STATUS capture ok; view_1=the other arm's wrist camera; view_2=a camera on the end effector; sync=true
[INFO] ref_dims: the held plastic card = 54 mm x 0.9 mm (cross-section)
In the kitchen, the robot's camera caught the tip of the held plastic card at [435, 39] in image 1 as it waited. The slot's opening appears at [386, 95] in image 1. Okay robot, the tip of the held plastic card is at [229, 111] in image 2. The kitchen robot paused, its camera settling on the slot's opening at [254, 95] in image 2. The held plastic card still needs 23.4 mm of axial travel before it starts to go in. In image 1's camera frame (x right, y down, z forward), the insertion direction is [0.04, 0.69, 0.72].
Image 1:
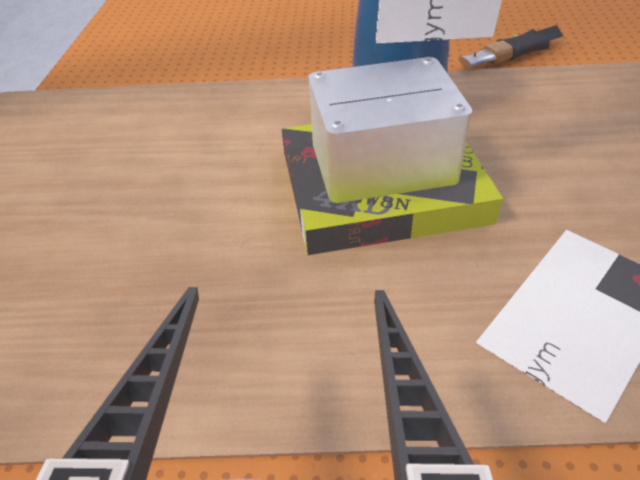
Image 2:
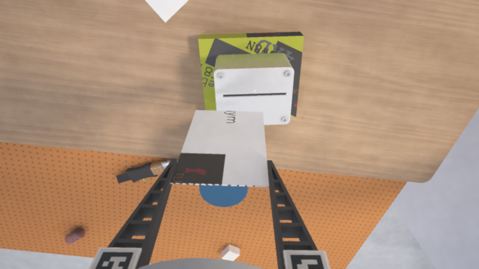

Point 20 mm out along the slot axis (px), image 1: [388, 56]
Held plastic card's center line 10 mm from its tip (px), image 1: [438, 17]
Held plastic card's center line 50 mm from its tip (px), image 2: [224, 147]
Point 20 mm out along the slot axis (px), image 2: [256, 105]
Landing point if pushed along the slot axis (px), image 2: [229, 98]
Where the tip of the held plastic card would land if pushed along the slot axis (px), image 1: [429, 86]

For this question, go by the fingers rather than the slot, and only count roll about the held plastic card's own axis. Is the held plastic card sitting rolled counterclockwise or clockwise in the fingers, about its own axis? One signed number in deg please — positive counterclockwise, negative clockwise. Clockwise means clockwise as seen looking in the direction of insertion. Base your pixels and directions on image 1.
0

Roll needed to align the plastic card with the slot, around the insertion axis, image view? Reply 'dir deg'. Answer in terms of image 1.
ccw 2

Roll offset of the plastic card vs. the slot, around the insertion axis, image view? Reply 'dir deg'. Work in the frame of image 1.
cw 2

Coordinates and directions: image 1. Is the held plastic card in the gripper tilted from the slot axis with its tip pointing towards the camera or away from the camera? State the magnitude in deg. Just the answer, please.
Towards, 1 deg

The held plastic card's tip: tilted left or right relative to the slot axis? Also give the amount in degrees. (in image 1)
Left, 3 deg

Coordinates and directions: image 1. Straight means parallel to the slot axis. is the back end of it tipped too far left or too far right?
right

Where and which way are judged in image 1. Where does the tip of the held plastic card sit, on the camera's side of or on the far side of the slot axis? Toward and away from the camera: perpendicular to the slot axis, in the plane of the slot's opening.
Far side

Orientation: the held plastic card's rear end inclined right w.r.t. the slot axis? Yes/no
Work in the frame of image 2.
No
